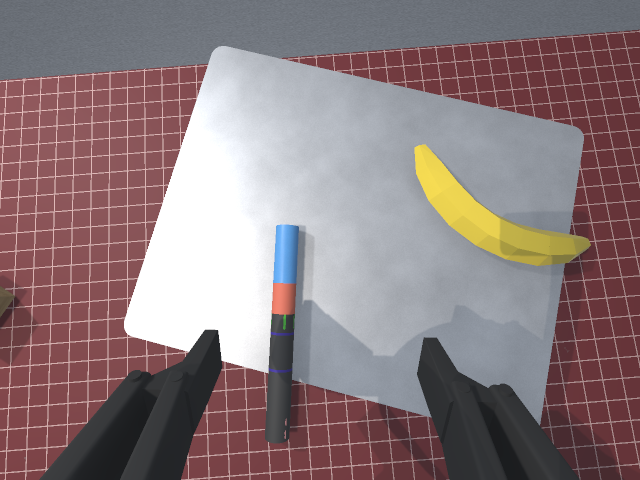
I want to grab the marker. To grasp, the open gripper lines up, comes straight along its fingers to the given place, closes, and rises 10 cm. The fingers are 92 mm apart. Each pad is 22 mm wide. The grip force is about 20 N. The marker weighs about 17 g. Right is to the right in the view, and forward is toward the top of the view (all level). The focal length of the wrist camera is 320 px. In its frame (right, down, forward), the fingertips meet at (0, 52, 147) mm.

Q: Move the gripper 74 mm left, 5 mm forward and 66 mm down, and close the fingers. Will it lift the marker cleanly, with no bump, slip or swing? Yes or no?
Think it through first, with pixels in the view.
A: Open fingertips: (142, 321) and (279, 326)
Their height above the table: 13 mm
Way in: a finger hits the marker at (280, 349).
Answer: No

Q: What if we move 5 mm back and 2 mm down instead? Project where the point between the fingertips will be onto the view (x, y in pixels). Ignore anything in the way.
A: (319, 362)

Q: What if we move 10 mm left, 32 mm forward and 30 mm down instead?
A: (303, 283)

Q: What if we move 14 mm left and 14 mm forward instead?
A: (289, 321)

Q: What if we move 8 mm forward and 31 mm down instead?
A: (320, 326)

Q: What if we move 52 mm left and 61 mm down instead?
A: (241, 332)

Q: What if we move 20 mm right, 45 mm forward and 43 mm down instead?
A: (353, 261)

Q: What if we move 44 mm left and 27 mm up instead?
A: (203, 368)

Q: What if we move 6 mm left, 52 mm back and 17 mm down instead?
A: (308, 456)
